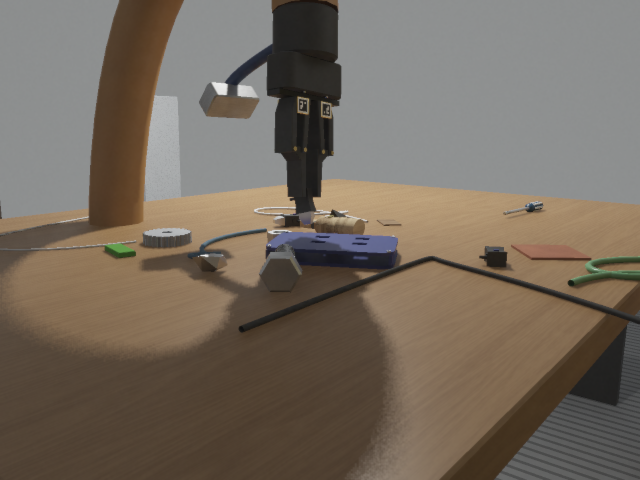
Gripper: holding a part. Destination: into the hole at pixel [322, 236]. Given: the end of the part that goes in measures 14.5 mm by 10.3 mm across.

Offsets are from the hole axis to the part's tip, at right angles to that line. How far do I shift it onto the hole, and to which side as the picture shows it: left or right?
15.5 mm to the right
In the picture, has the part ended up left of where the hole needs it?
Yes
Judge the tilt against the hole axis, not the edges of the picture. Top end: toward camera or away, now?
away
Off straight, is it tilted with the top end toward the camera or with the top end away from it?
Top away
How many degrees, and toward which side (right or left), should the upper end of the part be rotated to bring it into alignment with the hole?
11° to the right
